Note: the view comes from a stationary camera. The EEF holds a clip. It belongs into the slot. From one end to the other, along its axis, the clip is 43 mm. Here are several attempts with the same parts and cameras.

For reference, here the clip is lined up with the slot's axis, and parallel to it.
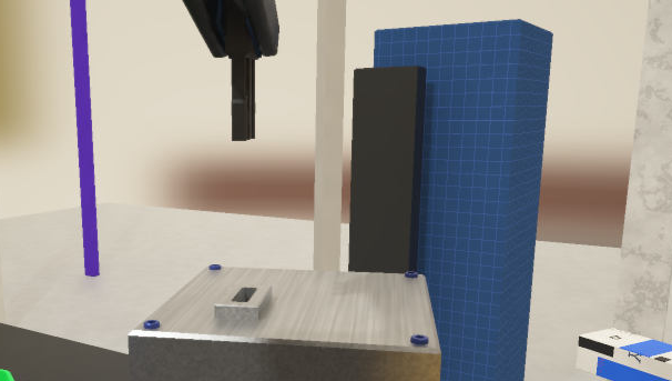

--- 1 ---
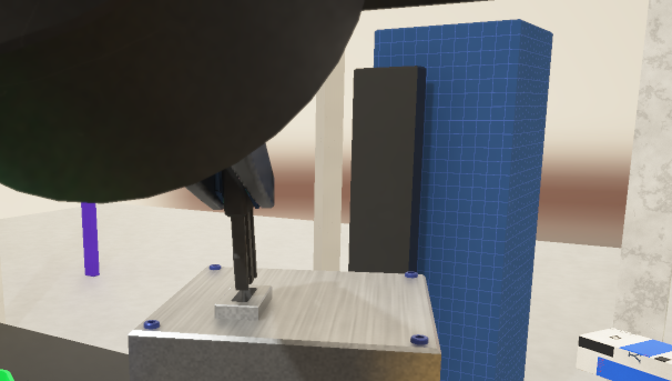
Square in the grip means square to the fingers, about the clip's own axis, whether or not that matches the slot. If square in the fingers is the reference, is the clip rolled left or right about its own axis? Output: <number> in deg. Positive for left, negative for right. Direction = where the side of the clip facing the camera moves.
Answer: +3
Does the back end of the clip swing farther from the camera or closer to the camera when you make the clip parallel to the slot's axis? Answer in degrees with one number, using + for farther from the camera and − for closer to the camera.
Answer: +3
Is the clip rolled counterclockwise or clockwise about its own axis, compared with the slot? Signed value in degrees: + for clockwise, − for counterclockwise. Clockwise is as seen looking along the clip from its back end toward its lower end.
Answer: 0
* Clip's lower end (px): (246, 283)
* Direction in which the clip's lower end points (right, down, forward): [0.06, 0.96, 0.26]
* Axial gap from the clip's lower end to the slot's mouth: 2.5 mm

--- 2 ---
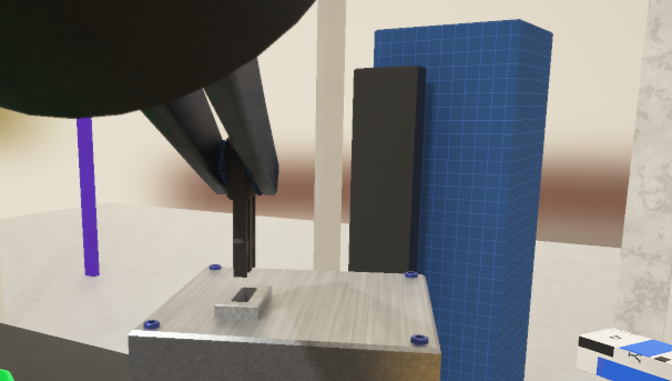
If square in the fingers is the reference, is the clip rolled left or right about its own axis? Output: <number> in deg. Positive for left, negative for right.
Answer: 0
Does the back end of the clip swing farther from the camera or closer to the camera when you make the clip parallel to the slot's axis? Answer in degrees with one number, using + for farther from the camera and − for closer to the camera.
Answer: 0
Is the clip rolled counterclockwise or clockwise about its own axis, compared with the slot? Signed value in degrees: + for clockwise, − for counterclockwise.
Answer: 0
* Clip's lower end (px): (244, 271)
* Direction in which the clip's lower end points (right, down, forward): [0.01, 0.98, 0.22]
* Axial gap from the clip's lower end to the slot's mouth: 7.5 mm

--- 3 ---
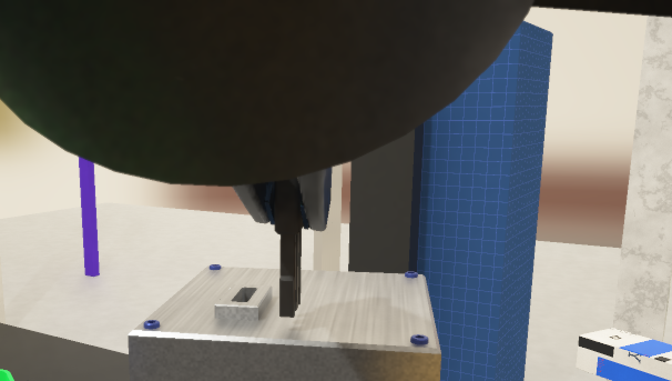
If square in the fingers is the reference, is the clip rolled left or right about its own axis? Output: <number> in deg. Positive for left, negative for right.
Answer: 0
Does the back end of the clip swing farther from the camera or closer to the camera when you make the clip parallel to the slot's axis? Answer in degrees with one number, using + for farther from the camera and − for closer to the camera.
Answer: 0
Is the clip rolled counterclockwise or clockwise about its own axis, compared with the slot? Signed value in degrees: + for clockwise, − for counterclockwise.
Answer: 0
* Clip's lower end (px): (290, 309)
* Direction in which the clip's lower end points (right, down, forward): [0.00, 0.98, 0.22]
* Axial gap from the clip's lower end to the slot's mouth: 0.2 mm
